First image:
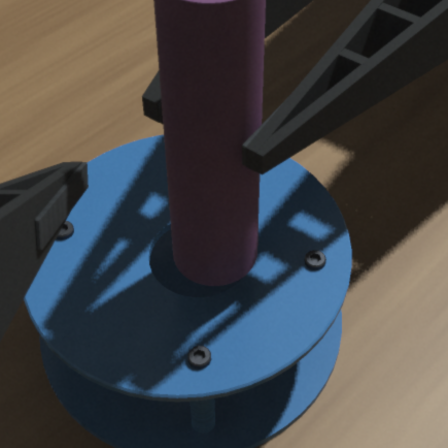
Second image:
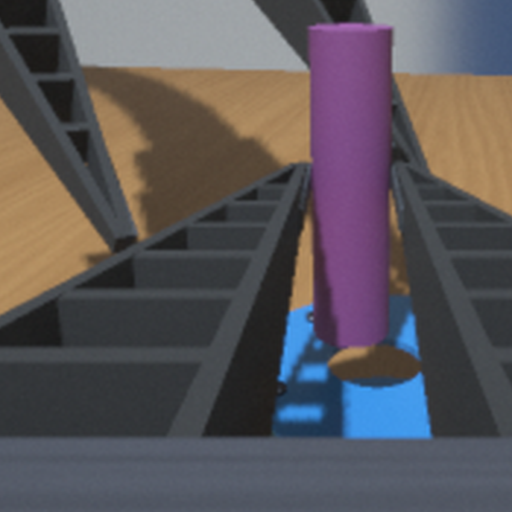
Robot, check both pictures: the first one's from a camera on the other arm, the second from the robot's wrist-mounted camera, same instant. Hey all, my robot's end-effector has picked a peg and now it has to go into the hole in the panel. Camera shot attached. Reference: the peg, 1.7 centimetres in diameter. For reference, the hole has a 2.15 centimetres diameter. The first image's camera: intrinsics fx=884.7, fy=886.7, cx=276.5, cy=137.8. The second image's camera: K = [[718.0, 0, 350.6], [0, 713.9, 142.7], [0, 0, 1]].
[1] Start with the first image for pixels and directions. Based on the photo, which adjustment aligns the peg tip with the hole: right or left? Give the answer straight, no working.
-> left

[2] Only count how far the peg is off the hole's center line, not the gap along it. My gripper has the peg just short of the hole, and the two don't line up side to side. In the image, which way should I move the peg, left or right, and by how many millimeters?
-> Left, 3.2 mm

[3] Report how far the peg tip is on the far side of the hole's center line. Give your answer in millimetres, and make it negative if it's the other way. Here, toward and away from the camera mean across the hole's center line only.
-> -4.7

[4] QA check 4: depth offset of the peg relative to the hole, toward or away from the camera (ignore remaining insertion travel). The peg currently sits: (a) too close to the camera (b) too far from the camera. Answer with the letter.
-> a
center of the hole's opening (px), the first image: (200, 254)
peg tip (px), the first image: (215, 251)
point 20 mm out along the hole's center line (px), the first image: (196, 191)
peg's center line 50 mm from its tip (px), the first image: (211, 59)
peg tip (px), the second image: (351, 328)
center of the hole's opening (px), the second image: (375, 360)
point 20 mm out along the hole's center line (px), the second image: (376, 278)
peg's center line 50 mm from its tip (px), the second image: (351, 111)
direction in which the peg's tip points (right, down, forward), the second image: [0.00, 0.97, 0.24]
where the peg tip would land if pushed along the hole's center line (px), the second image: (351, 356)
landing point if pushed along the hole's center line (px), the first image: (216, 272)

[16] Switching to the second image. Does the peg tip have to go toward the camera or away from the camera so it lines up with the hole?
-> toward

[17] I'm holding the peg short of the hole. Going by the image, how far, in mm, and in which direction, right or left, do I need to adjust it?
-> 5.5 mm, right

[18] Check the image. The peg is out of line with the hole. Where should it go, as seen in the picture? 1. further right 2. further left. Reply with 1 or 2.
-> 1
